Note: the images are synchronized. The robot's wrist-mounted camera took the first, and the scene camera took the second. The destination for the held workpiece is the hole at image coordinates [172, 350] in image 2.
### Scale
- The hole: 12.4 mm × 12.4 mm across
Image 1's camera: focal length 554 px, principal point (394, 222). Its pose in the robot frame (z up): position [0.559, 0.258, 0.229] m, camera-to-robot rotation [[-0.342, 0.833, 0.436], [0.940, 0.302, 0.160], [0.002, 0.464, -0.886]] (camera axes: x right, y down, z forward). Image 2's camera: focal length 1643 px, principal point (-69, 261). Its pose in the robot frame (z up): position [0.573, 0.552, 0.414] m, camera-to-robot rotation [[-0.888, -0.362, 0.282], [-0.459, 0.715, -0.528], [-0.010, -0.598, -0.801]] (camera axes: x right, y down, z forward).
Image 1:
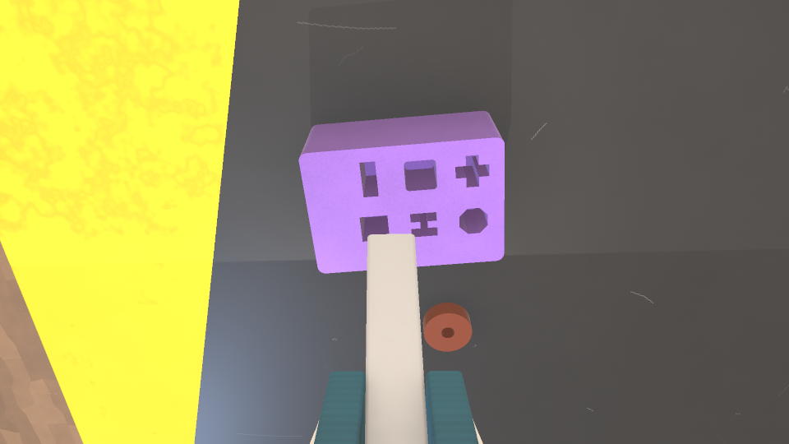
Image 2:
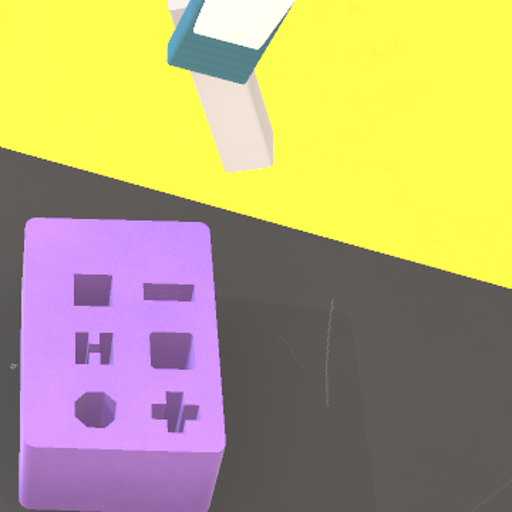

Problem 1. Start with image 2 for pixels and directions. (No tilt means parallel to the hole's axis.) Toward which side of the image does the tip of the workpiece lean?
Right
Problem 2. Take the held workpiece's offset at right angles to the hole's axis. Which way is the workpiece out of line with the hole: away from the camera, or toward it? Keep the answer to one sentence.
It is out of line away from the camera.
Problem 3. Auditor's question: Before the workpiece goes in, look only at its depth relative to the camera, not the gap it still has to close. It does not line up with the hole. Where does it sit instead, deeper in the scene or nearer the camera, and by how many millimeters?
Deeper in the scene, 12.4 mm
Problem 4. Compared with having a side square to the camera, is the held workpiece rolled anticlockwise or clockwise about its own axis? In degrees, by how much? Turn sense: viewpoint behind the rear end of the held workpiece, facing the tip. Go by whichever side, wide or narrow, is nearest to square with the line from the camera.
14° clockwise
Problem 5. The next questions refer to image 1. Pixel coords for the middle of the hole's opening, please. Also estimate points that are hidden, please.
(420, 175)
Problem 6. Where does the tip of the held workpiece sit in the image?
(391, 249)
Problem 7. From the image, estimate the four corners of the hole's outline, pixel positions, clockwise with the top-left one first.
(403, 161), (435, 159), (437, 188), (405, 191)
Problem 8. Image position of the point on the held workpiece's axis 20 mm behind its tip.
(392, 314)
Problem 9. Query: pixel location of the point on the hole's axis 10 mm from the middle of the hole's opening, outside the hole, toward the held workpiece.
(421, 186)
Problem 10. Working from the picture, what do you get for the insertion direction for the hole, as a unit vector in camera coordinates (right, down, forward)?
[0.00, -0.46, 0.89]
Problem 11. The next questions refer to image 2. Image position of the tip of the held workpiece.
(248, 151)
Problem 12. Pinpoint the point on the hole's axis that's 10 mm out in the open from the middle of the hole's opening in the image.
(176, 330)
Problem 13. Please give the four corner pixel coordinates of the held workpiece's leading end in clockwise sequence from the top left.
(225, 135), (273, 129), (273, 166), (224, 173)
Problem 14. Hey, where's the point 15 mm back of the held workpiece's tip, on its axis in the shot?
(236, 112)
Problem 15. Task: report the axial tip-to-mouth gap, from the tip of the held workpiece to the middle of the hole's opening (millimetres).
74.2
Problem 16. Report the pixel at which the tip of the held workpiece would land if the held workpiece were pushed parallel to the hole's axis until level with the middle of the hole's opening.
(211, 321)
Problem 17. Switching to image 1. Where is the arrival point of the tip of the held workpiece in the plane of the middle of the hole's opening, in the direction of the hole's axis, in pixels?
(391, 149)
